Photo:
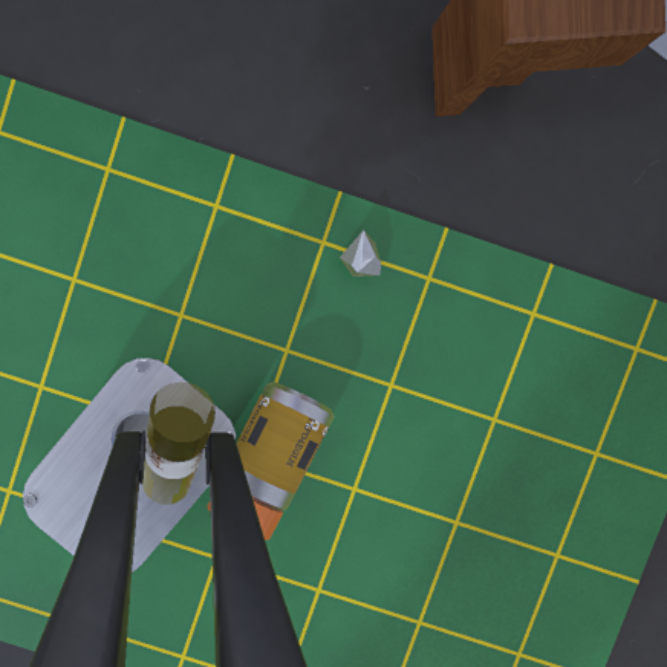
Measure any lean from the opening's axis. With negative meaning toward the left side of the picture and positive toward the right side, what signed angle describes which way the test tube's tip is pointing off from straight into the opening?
-6°

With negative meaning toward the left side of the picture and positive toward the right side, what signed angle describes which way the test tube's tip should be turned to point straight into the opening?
+6°

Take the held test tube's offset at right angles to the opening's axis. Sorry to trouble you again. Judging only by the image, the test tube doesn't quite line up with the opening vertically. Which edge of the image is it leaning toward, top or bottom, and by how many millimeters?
Bottom, 13.0 mm

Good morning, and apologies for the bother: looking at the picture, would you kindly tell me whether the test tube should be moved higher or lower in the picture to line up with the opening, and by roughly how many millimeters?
Higher, by 13.0 mm

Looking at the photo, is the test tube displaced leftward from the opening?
No

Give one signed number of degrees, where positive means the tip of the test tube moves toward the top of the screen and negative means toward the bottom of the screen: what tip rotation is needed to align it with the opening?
27

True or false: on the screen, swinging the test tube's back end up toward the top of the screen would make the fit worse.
True
